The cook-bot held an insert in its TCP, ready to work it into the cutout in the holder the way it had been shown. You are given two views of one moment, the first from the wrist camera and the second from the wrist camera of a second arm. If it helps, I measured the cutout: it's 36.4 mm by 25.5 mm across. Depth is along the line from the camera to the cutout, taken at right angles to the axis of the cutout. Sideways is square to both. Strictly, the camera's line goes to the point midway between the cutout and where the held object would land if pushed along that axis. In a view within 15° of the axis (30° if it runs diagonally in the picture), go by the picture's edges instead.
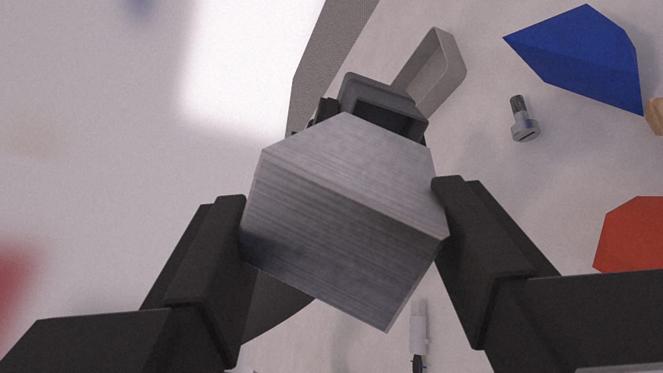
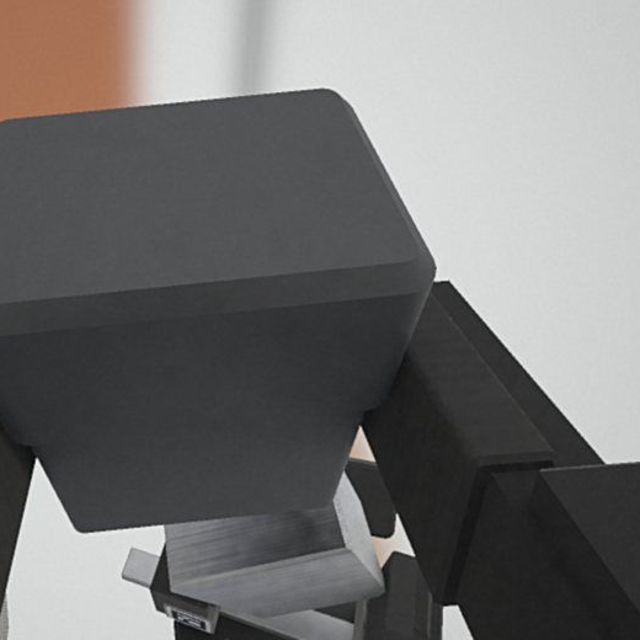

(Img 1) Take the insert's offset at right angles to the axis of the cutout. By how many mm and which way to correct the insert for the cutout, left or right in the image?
7.1 mm right
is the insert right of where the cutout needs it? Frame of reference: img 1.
no
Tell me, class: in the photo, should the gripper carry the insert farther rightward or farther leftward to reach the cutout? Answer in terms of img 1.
It should carry it farther rightward.
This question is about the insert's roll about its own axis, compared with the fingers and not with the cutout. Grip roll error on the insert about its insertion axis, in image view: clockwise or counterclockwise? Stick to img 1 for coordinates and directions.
clockwise
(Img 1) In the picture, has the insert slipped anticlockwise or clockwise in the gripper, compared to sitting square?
clockwise
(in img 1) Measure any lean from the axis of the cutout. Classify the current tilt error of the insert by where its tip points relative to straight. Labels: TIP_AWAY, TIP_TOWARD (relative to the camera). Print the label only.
TIP_AWAY
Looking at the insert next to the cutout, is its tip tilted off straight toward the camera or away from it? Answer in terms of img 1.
Its tip is tilted off away from the camera.
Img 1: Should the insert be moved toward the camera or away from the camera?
away from the camera
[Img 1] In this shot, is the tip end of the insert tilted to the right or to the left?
It's tilted to the right.
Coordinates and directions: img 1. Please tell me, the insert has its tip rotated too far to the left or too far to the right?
Too far to the right.
